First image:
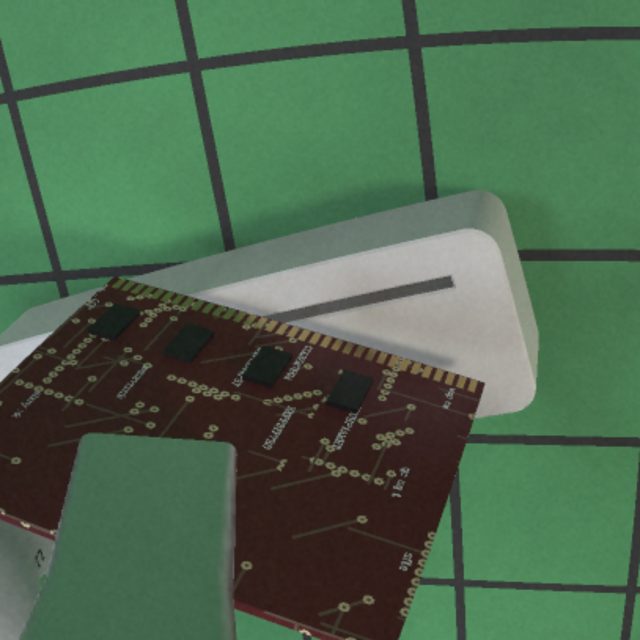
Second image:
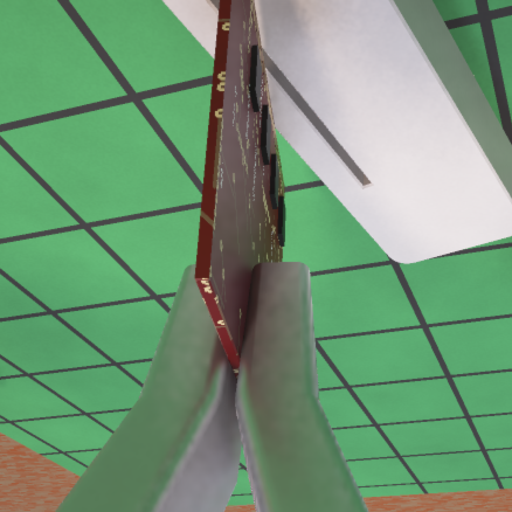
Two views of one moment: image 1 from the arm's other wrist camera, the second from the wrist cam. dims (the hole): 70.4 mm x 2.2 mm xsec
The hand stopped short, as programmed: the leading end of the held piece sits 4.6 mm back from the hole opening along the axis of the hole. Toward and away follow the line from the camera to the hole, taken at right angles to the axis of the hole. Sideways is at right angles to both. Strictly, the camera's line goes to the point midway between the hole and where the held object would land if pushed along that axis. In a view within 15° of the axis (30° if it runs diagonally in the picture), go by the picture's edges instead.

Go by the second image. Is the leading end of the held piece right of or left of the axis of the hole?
Left

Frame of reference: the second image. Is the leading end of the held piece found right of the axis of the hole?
No

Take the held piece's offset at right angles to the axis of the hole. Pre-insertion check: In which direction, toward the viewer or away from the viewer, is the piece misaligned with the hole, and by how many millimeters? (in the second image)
Toward the viewer, 5.2 mm

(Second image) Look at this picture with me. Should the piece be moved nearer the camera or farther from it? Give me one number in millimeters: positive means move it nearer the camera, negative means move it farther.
-5.2 mm

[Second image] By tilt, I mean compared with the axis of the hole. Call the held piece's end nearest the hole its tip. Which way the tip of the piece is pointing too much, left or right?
It points too much to the left.

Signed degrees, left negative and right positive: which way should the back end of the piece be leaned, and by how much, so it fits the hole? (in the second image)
-3.6°

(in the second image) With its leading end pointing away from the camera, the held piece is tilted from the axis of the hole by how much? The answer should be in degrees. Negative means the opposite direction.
-3.8

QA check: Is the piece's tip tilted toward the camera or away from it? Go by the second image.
The tip is tilted 3.8° toward the camera.

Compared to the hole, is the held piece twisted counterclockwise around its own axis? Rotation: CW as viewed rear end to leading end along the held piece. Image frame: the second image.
No

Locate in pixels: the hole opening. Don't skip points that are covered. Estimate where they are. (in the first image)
(265, 322)

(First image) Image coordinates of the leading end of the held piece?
(291, 328)

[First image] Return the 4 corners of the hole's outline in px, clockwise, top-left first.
(108, 354), (445, 277), (449, 289), (113, 363)

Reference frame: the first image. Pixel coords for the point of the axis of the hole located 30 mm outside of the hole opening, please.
(210, 409)

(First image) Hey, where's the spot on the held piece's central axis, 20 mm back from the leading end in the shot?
(248, 388)

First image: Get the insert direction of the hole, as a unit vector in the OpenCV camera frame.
[0.28, -0.56, 0.78]

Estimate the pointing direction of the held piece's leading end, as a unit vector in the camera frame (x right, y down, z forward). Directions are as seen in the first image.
[0.36, -0.58, 0.73]

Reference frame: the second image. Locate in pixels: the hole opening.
(282, 82)

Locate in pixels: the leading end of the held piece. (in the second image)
(262, 76)

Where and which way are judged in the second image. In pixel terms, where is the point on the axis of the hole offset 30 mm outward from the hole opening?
(268, 203)

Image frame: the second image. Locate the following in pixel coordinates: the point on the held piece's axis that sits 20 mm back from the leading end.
(258, 163)

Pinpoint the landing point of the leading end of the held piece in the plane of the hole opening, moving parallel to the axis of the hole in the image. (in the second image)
(264, 58)

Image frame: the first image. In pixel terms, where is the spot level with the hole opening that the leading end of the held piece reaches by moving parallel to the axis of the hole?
(297, 316)

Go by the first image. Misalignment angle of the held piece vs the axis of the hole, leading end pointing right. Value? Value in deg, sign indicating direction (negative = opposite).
3.2

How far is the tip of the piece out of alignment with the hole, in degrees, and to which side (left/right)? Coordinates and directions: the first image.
3.2 degrees, right
